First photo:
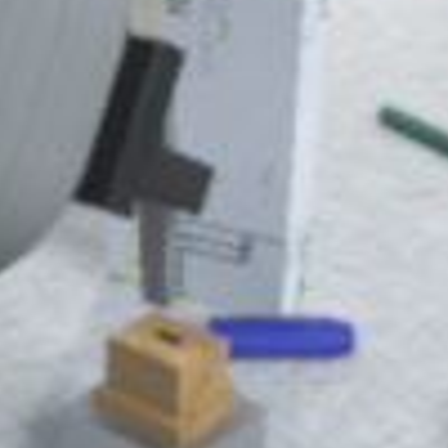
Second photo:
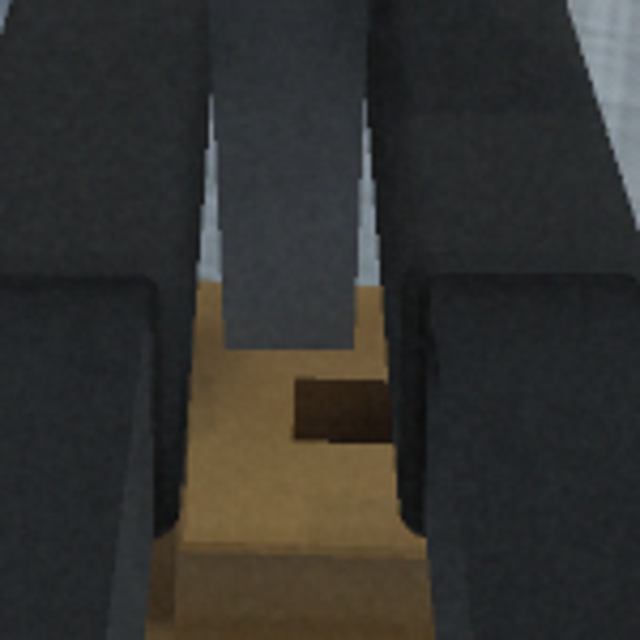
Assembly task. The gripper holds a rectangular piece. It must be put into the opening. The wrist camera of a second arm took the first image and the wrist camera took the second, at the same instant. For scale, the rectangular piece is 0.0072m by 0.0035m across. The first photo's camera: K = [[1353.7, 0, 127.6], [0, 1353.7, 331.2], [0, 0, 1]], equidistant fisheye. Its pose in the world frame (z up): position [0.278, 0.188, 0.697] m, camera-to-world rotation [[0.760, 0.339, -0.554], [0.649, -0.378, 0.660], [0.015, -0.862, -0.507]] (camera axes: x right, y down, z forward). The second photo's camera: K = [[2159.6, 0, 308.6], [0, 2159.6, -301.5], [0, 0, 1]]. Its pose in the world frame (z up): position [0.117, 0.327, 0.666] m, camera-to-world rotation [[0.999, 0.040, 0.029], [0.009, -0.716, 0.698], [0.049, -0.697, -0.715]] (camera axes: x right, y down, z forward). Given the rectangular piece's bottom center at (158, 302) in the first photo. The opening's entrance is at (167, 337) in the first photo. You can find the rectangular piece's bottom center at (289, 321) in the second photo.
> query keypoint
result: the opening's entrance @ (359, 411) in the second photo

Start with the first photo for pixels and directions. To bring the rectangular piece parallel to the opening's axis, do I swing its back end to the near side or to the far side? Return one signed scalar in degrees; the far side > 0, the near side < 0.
-1
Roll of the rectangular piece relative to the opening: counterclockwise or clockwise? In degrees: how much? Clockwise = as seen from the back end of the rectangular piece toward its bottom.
Counterclockwise, 1°
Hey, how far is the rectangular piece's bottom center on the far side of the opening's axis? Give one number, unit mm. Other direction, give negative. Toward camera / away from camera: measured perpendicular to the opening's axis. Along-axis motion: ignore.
4.5
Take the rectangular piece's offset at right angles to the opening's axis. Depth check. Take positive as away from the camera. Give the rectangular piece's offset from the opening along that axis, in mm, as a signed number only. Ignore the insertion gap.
+4.5
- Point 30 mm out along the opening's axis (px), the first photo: (171, 210)
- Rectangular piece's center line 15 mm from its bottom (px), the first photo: (158, 239)
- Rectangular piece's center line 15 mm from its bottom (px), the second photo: (288, 179)
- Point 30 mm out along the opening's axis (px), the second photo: (400, 121)
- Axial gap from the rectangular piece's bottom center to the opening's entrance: 6.1 mm
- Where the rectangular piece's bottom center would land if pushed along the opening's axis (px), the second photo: (284, 372)
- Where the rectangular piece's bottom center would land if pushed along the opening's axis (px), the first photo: (158, 326)
